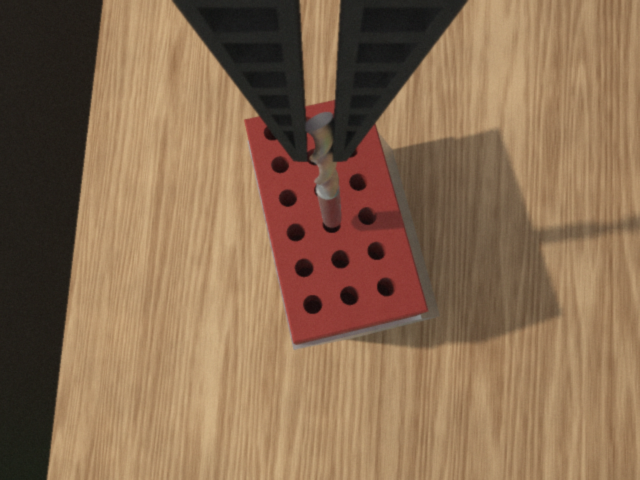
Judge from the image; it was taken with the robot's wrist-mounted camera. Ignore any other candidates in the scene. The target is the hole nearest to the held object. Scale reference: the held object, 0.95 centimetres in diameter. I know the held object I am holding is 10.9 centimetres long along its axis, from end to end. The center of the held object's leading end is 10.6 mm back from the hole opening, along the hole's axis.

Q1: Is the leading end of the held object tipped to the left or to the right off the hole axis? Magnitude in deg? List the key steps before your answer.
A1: Leading end at [332, 218]
50 mm back along its center line: [327, 187]
If it were straight, that would be at [335, 186]
The difference has a component of 7.5 px to the left
At about 2.47 px/mm, that's 7.5 / 2.47 = 3.0 mm
Its back end leans asin(3.0 / 50) = 3° that way, so its leading end points to the right
=> Right, 3°
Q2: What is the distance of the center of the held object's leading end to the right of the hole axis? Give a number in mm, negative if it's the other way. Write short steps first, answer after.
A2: Leading end at [332, 218], hole at [331, 224]
Gap along the axis ≈ 10.6 mm
Pushed straight in, it lands at [331, 224]
Its miss has a component of 0.1 px to the left
Scale that way ≈ 1.92 px/mm
Offset = 0.1 / 1.92 = 0.1 mm
=> -0.1
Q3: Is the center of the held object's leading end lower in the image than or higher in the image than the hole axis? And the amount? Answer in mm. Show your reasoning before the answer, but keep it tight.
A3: Leading end at [332, 218], hole at [331, 224]
Gap along the axis ≈ 10.6 mm
Pushed straight in, it lands at [331, 224]
Its miss has a component of 0.0 px toward the top of the picture
Scale that way ≈ 1.86 px/mm
Offset = 0.0 / 1.86 = 0.0 mm
=> 0.0 mm
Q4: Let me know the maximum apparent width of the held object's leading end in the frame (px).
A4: 15 px
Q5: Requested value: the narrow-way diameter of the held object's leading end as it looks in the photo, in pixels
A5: 15 px
